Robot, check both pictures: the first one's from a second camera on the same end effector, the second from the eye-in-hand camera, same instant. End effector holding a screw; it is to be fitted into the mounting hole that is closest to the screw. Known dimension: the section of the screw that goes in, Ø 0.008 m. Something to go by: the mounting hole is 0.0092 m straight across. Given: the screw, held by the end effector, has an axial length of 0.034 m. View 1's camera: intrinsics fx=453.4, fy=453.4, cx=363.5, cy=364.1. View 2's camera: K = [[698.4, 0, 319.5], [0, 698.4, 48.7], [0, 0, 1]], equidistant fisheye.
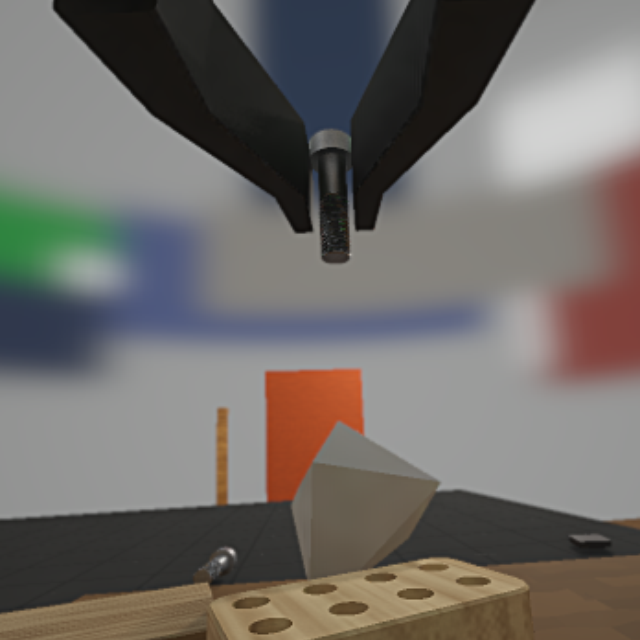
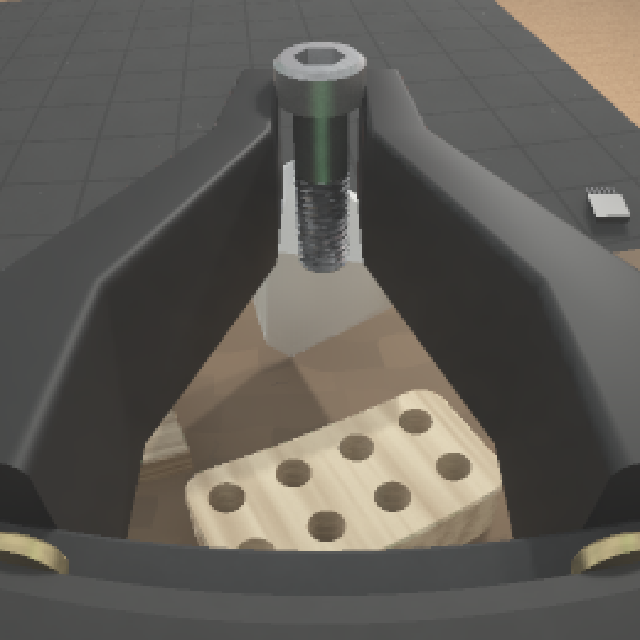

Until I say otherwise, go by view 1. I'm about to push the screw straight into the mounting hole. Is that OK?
Yes. It's lined up and straight, so slide it straight in.
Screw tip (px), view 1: (335,258)
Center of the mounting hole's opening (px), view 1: (348,608)
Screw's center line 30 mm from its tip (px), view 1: (331,156)
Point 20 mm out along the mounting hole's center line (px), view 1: (344,516)
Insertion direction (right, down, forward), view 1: [0.05, 0.98, -0.19]
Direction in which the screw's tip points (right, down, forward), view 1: [0.05, 0.98, -0.19]
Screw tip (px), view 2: (323,258)
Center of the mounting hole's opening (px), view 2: (326,526)
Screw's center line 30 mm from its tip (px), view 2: (319,84)
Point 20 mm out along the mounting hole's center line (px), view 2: (325,483)
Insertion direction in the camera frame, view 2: [0.02, 0.93, 0.37]
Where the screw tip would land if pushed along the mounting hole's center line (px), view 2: (328,525)
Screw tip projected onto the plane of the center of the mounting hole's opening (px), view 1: (350,608)
